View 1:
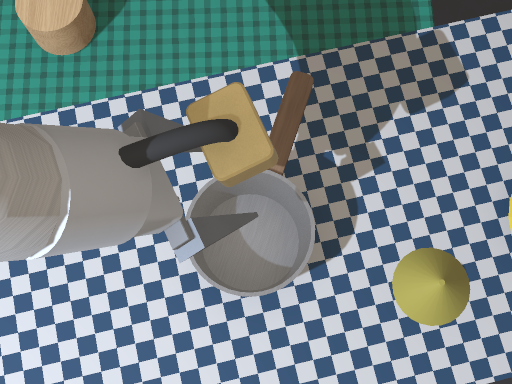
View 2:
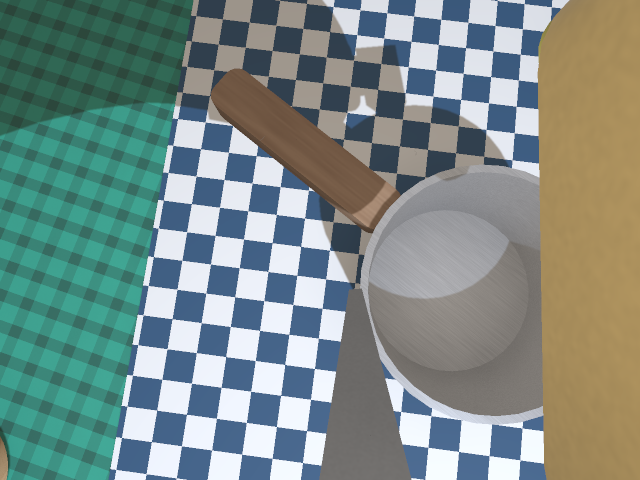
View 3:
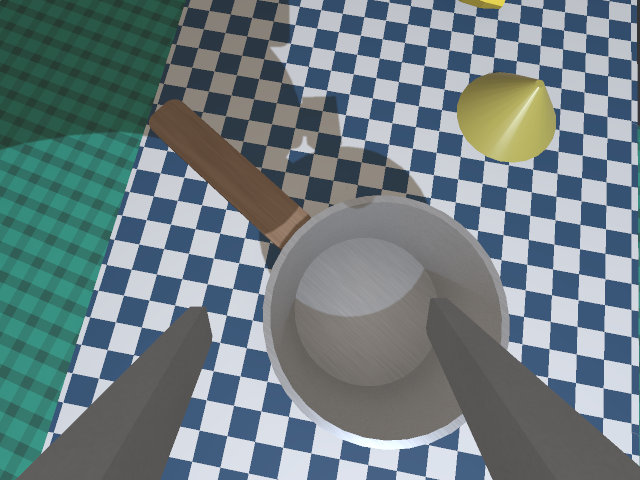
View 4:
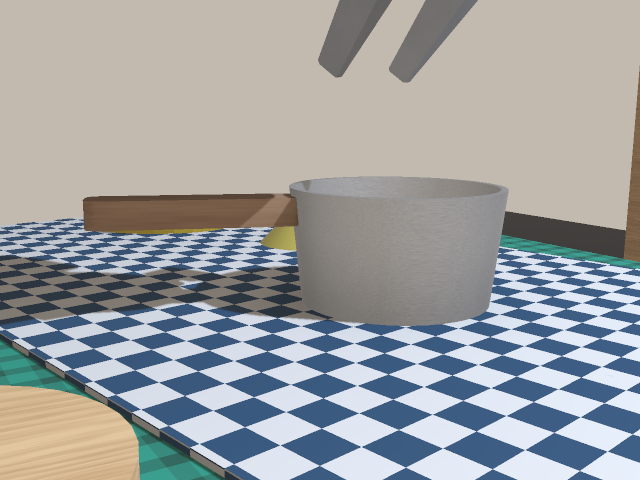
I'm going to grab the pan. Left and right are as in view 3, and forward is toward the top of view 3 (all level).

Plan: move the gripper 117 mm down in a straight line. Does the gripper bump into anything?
Yes.
